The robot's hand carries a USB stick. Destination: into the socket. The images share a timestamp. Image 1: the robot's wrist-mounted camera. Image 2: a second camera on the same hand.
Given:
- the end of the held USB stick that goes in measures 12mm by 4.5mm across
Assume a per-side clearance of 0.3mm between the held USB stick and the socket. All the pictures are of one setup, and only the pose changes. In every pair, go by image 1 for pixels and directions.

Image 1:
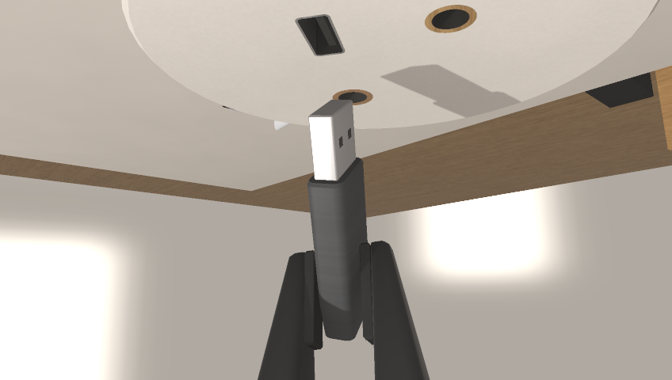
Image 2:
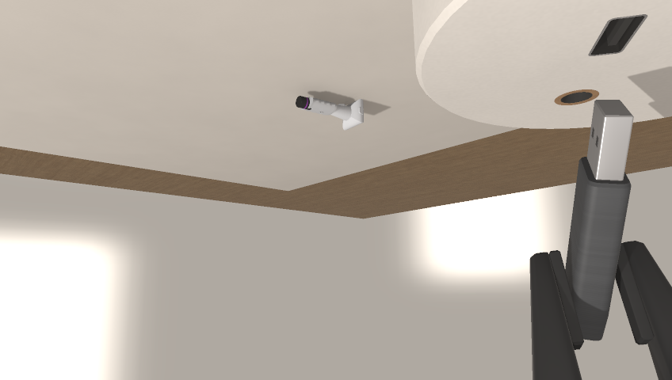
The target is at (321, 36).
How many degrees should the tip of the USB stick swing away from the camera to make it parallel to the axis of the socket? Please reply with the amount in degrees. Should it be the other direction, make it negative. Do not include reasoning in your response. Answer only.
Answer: 34.8

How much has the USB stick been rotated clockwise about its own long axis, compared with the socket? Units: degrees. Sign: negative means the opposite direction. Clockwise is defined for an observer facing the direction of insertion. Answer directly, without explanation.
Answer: -7.0

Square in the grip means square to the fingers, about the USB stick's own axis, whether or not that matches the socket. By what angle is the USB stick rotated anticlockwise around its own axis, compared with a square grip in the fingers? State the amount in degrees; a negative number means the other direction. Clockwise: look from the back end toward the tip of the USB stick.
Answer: 8.2

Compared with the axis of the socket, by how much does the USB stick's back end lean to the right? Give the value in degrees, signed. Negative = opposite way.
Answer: 4.0
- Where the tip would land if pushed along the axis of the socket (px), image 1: (330, 53)

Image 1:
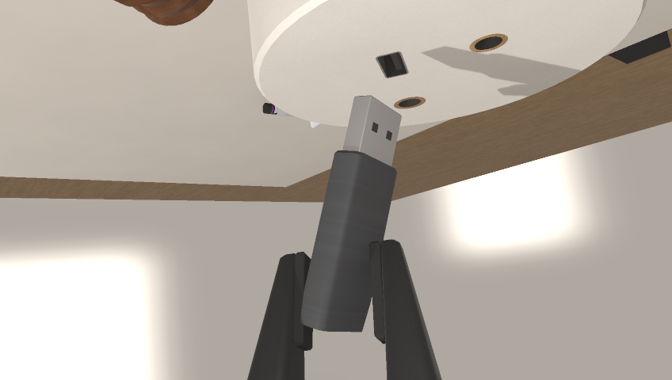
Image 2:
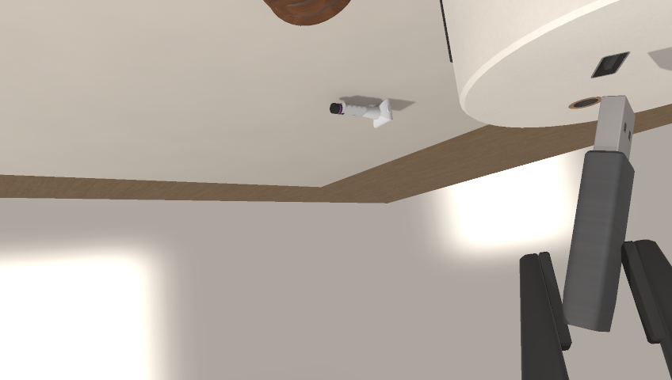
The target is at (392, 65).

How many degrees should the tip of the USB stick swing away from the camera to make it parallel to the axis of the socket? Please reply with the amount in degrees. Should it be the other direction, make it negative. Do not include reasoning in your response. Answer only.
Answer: 0.7

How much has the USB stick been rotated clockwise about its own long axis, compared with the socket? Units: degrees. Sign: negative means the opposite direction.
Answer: -22.5

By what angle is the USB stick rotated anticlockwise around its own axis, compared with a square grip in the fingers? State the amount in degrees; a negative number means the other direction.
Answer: 22.2

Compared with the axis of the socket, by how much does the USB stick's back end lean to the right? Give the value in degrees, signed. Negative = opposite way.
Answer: -19.2
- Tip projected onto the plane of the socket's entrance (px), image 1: (371, 50)

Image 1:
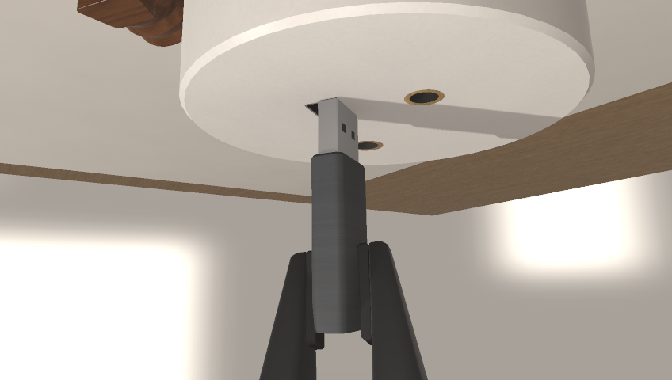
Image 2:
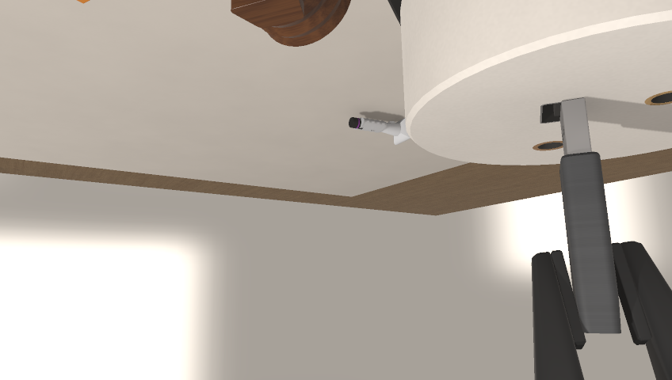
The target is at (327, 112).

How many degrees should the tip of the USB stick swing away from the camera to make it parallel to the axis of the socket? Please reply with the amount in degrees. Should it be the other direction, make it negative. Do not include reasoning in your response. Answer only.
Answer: -0.1

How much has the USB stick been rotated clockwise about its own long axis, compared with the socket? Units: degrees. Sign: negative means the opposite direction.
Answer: -1.5

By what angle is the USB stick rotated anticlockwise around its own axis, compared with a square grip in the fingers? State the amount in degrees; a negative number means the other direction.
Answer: 6.3

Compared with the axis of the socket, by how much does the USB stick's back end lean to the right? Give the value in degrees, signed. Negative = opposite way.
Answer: 0.0
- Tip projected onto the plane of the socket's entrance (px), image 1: (338, 107)

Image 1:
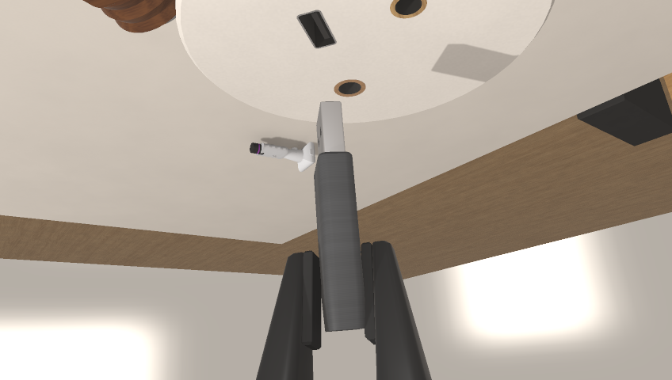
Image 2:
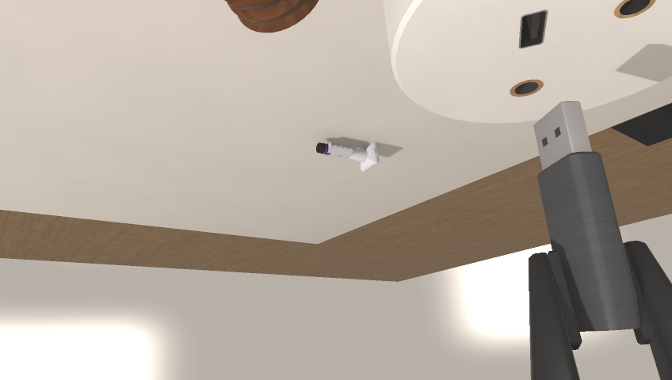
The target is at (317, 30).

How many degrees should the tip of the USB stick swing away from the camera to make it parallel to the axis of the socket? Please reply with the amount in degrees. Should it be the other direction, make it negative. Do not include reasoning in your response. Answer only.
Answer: 3.1

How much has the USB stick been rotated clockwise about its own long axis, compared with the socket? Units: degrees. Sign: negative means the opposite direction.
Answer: 23.8

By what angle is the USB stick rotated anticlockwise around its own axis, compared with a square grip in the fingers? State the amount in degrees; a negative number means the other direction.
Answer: -23.8

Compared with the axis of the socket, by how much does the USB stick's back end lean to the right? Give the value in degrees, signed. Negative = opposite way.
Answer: 0.0
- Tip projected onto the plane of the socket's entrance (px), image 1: (322, 33)
